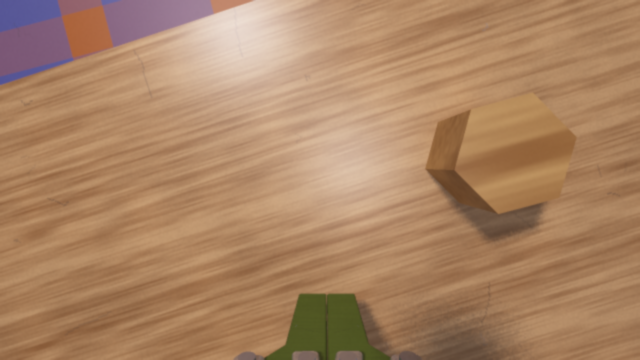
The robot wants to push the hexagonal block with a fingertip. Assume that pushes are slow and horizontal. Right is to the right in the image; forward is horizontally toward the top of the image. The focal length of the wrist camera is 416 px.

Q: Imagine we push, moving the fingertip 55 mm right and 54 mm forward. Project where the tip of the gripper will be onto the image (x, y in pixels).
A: (485, 164)

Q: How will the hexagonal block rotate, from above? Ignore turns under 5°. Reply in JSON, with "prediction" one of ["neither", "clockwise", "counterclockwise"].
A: {"prediction": "neither"}

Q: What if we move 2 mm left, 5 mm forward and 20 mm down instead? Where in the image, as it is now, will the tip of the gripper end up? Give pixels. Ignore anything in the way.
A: (322, 288)

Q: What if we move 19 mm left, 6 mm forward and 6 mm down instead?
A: (274, 295)
